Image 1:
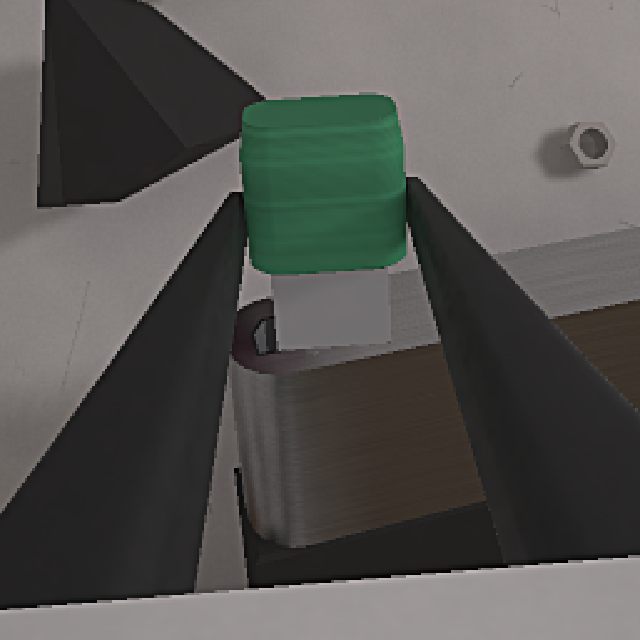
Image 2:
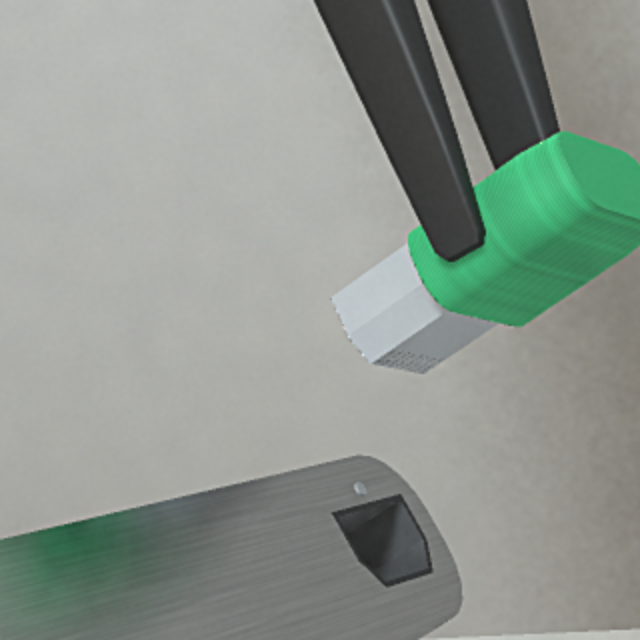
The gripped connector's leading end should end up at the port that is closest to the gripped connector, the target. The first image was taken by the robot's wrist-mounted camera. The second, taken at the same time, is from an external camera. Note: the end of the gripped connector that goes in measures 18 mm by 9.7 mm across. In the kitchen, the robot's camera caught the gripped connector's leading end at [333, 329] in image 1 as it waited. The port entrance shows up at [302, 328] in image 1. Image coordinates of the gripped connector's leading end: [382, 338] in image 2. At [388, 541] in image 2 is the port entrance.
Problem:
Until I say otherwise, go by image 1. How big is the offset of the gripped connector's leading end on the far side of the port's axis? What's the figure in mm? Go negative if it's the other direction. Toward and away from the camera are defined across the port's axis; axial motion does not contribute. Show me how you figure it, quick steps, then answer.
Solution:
Image 1: tip at [333, 329], port at [302, 328]
Image 2: tip at [382, 338], port at [388, 541]
Let g be the gap along the axis, d the offset away from image 1's camera, and s the offset to the right in image 1
s ≈ 5.5 mm
In image 1 it looks -0.7 mm out along the axis: 0.83 g + 0.56 d - 0.01 s = -0.7
In image 2 it looks -22.8 mm across the axis (down is positive): 0.94 d - 0.33 s = -22.8
Solving: g = 14.3 mm, d = -22.3 mm
=> -22.3
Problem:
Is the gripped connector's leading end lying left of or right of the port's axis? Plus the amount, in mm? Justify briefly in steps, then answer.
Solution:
Tip at [333, 329], port at [302, 328]
Gap along the axis ≈ 14.4 mm
Pushed straight in, it lands at [338, 402]
Its miss has a component of 30.5 px right
Scale that way ≈ 5.55 px/mm
Offset = 30.5 / 5.55 = 5.5 mm
=> 5.5 mm right
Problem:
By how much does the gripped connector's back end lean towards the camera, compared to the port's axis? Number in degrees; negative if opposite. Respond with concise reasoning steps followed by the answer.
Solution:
Tip at [333, 329]
30 mm back along its center line: [322, 161]
If it were straight, that would be at [322, 161]
The difference has a component of 0.0 px away from the camera
At about 2.68 px/mm, that's 0.0 / 2.68 = 0.0 mm
Its back end leans asin(0.0 / 30) = 0° that way
=> 0
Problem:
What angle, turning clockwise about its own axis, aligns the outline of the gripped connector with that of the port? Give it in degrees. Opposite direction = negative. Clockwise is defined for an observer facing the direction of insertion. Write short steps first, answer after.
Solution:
Across its tip, its midline runs from [278, 333] to [388, 326]
Matched to the port, that would run from [279, 340] to [386, 319]
So it's rolled about 13° clockwise
=> -13
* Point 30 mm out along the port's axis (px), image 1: [290, 186]
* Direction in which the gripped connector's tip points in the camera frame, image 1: [0.06, 0.94, 0.35]
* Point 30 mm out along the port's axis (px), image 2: [565, 427]
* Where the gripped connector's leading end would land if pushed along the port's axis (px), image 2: [301, 394]
